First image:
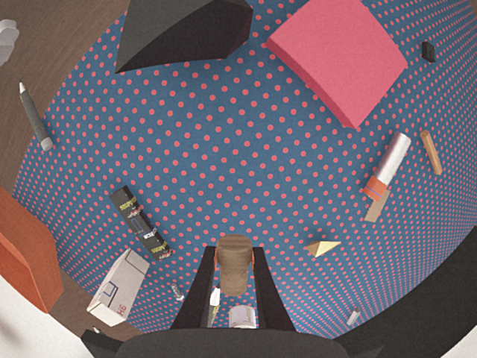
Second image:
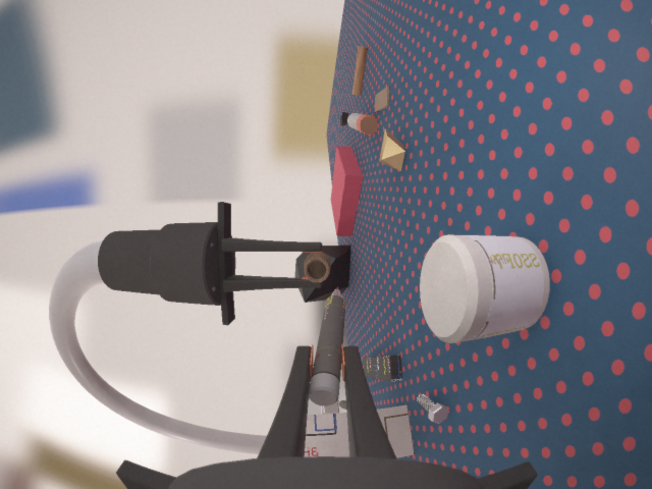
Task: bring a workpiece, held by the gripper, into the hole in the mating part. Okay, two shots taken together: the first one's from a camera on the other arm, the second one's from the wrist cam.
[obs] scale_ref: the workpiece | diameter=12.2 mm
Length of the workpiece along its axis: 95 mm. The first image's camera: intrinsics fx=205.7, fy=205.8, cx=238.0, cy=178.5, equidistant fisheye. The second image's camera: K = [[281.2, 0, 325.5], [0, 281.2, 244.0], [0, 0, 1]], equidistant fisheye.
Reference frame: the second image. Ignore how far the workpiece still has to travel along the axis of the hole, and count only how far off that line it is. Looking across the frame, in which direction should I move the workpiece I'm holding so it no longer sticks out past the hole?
To the left.

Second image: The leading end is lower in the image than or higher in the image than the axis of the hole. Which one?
lower

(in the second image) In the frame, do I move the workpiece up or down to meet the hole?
up

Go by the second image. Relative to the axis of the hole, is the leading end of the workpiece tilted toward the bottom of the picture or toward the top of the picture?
up

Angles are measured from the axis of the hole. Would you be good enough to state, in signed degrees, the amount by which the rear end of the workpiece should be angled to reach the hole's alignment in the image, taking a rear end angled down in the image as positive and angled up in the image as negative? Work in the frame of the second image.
-15.5°

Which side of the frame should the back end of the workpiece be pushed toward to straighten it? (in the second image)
Right

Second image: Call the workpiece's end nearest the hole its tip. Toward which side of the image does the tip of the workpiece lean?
Right

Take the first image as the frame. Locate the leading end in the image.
[219, 282]

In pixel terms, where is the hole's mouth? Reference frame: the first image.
[233, 287]

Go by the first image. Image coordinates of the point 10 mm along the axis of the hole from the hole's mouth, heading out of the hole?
[233, 296]

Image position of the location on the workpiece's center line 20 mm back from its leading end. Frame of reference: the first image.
[213, 300]

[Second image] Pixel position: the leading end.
[337, 287]

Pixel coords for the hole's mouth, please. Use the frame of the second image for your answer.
[317, 270]

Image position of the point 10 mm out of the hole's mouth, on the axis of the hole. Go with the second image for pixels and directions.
[316, 272]

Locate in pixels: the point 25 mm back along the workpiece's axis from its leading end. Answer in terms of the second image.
[335, 307]

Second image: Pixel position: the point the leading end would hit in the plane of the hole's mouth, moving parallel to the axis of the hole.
[336, 285]

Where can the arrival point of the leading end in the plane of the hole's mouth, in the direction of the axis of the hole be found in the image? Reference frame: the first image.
[219, 274]
